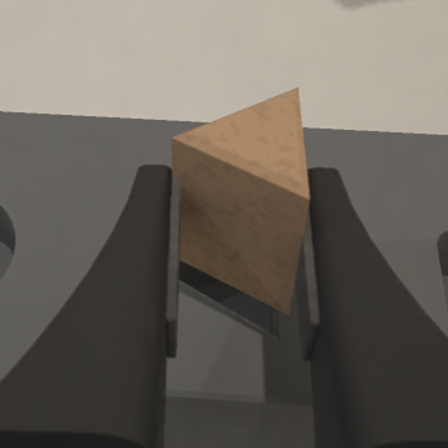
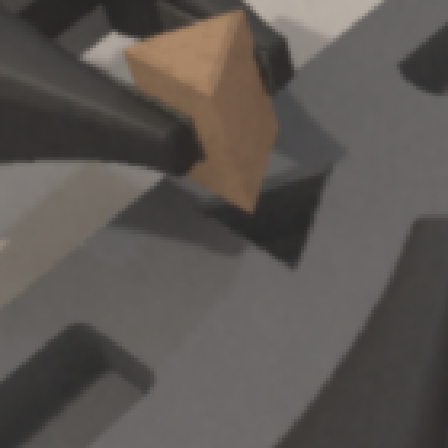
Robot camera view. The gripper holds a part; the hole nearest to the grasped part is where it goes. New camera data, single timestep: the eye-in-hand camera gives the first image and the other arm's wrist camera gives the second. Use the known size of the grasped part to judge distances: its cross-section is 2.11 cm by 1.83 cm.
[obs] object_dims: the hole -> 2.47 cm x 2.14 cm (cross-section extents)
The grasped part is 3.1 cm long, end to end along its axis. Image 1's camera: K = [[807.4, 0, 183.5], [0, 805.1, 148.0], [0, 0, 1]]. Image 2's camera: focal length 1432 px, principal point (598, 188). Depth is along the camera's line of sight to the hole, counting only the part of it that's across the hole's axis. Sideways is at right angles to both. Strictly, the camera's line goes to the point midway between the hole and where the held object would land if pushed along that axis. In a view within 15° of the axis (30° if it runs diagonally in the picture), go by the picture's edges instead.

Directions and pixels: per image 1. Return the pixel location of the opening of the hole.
(233, 267)
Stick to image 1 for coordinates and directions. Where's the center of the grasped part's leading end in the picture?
(247, 261)
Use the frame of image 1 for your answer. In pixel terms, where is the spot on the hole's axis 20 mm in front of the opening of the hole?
(238, 198)
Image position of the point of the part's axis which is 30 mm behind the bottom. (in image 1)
(259, 139)
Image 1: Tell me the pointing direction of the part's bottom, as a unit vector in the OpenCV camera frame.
[0.00, 0.67, 0.74]
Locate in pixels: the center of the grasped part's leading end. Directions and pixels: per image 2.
(234, 172)
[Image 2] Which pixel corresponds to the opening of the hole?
(274, 212)
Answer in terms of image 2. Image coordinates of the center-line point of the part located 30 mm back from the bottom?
(192, 51)
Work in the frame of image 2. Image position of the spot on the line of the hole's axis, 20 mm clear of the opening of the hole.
(250, 139)
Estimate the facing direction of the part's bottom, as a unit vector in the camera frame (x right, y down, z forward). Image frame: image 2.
[0.04, 0.66, 0.75]
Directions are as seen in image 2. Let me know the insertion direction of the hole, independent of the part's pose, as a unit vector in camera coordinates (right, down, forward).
[0.04, 0.66, 0.75]
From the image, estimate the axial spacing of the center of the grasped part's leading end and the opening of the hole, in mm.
9.8 mm
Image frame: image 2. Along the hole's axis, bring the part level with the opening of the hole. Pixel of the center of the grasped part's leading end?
(246, 207)
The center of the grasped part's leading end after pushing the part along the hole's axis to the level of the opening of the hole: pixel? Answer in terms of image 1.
(244, 293)
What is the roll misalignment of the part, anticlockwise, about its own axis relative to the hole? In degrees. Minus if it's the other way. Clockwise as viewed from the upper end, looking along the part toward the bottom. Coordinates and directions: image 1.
+3
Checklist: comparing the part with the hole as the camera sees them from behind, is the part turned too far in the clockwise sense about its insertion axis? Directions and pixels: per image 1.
No
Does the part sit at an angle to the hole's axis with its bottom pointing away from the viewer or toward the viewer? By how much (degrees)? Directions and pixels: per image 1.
0°
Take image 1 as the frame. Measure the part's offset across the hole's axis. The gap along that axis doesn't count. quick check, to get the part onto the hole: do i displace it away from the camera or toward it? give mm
away from the camera, 5.2 mm
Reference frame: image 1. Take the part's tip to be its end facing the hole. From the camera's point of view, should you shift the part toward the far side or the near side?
The far side
